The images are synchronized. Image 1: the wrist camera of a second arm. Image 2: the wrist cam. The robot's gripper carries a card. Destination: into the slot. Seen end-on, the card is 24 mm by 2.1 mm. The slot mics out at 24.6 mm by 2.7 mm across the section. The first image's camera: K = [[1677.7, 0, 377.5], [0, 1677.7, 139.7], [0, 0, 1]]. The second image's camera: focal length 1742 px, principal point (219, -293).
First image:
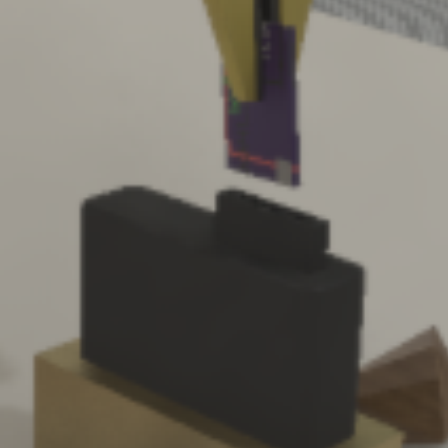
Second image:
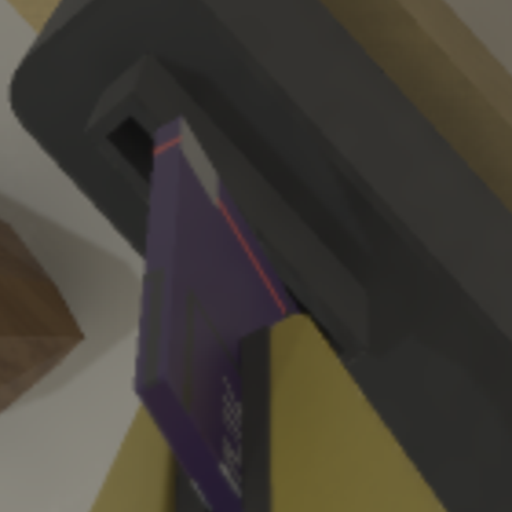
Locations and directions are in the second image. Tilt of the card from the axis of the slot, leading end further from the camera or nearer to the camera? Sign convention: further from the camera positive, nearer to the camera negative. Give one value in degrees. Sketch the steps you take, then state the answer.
If it were straight, the card would be seen about 23° from end-on
It's seen about 29° from end-on
Its tail end leans 29 - 23 = 6° further from the camera, so its leading end points nearer to the camera
Final answer: -6

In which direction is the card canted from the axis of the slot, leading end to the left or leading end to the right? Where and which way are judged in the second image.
left

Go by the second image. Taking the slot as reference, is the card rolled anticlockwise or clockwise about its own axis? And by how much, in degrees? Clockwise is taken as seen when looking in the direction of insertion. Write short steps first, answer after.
Across its leading end, its midline runs from (237, 261) to (262, 248)
Matched to the slot, that would run from (239, 264) to (260, 246)
So it's rolled about 14° clockwise
Final answer: 14° clockwise

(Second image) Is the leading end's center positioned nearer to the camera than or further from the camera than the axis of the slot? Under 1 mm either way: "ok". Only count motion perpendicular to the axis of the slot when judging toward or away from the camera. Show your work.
The second image: leading end at (249, 255), slot at (225, 243)
The first image: leading end at (262, 177), slot at (271, 205)
Let g be the gap along the axis, d the offset away from the second image's camera, and s the offset to the right in the second image
s ≈ 1.9 mm
In the second image it looks 0.4 mm out along the axis: 0.39 g + 0.92 d - 0.02 s = 0.4
In the first image it looks 5.6 mm out along the axis: 0.94 g + 0.34 d + 0.02 s = 5.6
Solving: g = 6.8 mm, d = -2.4 mm
Final answer: nearer

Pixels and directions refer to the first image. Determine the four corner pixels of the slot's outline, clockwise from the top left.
(223, 191), (232, 189), (321, 219), (312, 222)

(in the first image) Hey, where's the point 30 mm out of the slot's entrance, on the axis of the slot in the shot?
(278, 64)

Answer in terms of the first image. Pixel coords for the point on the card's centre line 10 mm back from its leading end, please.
(260, 129)

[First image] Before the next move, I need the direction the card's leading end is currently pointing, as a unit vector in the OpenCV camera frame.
[0.03, 0.98, 0.21]

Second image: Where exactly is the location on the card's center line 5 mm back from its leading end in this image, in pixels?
(250, 291)

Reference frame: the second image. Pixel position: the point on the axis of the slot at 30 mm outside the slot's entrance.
(186, 445)

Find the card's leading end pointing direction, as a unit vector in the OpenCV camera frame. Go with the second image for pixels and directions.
[0.00, -0.21, 0.98]

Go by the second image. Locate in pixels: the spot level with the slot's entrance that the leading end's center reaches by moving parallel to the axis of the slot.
(255, 219)

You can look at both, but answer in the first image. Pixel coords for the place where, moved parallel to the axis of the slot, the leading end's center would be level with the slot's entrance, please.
(261, 208)

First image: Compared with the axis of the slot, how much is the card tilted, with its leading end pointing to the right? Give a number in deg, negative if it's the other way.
+5

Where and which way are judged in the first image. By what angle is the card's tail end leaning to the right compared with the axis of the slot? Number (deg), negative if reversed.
-5
